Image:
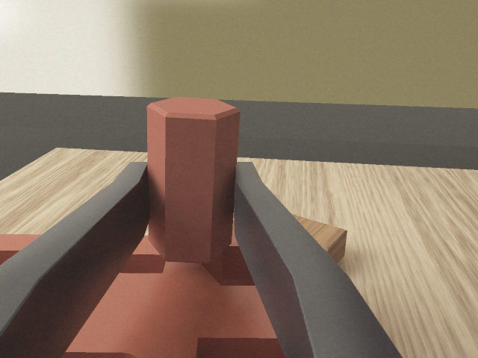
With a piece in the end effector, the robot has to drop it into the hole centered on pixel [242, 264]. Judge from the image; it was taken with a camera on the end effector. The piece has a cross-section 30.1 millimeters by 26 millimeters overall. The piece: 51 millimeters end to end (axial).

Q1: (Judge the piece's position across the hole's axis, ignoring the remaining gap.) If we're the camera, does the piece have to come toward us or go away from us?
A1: toward us
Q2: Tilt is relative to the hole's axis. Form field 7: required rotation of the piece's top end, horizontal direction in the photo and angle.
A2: Left, 3°
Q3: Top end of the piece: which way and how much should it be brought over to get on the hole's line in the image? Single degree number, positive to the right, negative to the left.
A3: -3°
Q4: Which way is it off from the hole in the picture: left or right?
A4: Left
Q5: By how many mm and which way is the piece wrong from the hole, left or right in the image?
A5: 19.0 mm left
